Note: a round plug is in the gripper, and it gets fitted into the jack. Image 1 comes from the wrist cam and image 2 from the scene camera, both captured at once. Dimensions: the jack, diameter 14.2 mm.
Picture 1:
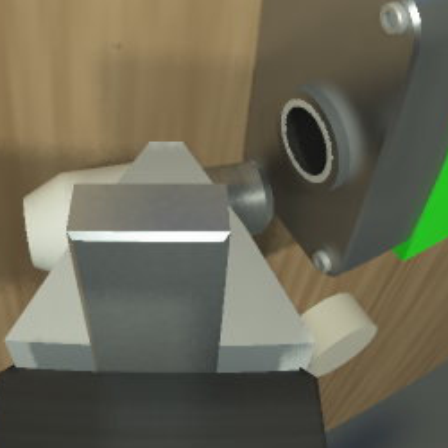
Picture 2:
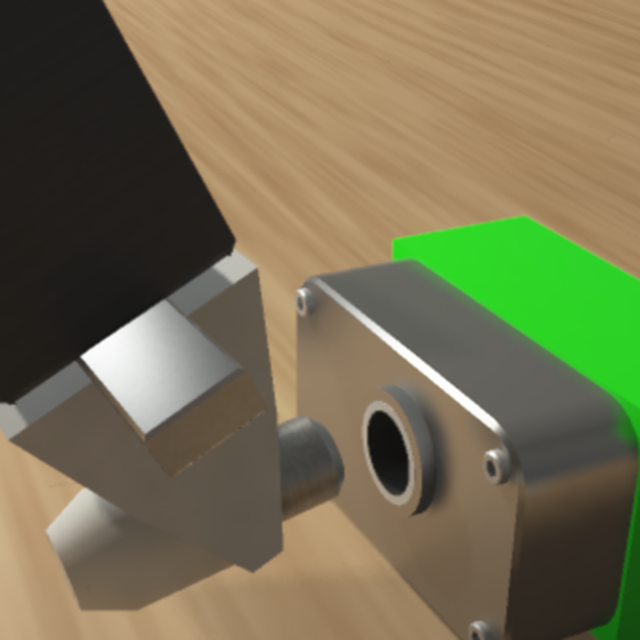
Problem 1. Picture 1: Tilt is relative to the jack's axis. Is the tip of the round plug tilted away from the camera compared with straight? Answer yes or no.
no
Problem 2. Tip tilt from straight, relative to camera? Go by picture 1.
7° toward the camera.
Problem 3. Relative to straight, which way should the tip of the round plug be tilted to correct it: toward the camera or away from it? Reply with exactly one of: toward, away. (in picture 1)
away
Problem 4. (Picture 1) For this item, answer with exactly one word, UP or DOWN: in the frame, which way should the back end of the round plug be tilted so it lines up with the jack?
DOWN
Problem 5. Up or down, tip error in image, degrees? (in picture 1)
Down 10°
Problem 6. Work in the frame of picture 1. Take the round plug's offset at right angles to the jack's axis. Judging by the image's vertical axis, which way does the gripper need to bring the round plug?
Up
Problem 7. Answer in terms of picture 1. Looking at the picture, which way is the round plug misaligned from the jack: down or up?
Down
